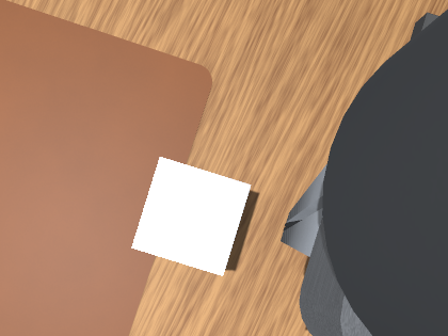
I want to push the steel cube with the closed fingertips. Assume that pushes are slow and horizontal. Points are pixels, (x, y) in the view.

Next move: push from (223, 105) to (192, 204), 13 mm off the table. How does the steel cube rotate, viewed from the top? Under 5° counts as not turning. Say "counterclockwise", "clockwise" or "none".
none
